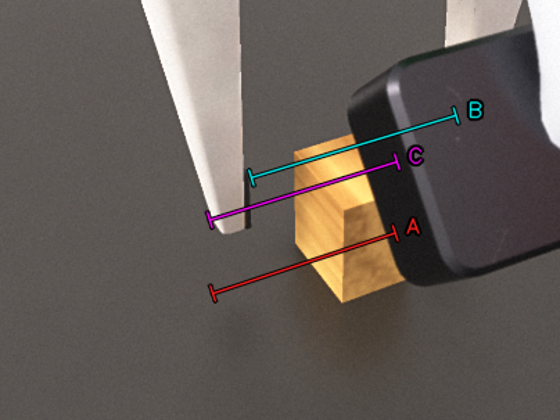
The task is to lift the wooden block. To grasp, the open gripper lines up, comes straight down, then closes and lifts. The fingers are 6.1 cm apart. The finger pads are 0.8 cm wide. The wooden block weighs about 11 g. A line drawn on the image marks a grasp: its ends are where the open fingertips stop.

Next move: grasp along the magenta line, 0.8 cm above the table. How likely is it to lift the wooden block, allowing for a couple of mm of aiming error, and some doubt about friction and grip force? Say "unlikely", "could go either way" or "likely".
unlikely
